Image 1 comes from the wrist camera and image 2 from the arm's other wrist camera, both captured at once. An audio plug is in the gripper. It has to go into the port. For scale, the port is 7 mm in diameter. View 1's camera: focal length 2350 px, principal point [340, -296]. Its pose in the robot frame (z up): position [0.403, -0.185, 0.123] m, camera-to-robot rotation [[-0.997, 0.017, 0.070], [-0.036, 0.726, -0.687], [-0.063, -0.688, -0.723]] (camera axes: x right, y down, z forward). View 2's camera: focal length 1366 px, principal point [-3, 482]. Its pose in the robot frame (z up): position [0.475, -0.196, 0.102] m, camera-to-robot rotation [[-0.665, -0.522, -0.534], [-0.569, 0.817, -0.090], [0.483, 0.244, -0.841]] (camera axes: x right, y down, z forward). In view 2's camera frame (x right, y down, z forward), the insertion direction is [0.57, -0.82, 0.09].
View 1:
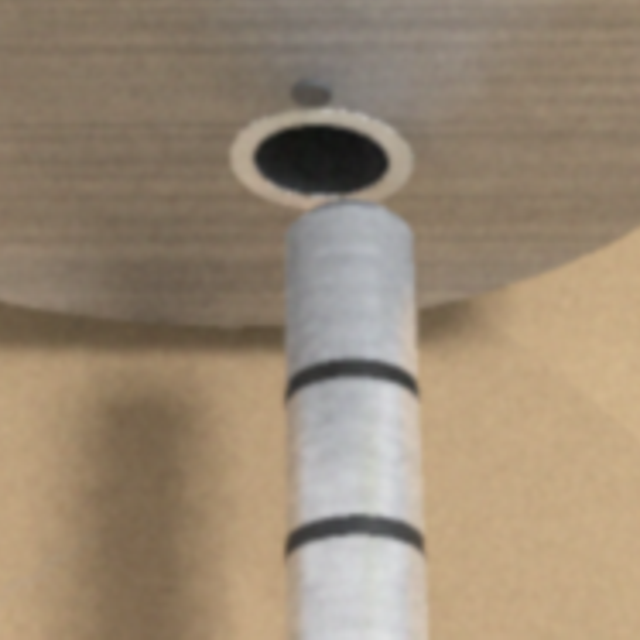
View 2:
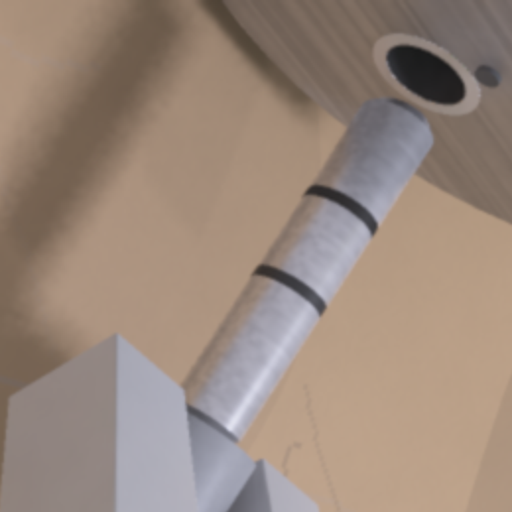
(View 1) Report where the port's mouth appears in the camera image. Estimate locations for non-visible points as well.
[321, 160]
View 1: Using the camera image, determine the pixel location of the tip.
[348, 221]
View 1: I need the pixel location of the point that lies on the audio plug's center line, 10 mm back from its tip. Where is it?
[352, 408]
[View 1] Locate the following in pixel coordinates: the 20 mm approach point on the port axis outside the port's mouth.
[302, 543]
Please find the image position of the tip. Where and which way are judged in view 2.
[403, 114]
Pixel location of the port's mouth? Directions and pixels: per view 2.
[425, 75]
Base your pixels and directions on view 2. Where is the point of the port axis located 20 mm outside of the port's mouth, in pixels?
[284, 281]
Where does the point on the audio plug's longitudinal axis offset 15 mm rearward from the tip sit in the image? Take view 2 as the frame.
[301, 272]
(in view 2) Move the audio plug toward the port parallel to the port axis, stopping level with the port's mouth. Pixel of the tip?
[422, 87]
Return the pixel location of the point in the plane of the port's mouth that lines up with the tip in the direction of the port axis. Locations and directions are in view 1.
[350, 174]
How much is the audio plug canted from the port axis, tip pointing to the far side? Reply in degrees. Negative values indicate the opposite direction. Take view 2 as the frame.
-3
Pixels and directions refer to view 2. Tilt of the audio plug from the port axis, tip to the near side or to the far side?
Near side
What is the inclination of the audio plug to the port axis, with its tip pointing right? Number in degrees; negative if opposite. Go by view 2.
-1
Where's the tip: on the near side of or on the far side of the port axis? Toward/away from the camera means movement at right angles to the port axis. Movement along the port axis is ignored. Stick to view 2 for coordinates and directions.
Far side
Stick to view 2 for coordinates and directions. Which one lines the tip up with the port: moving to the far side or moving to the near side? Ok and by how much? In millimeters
Near side, 1.9 mm
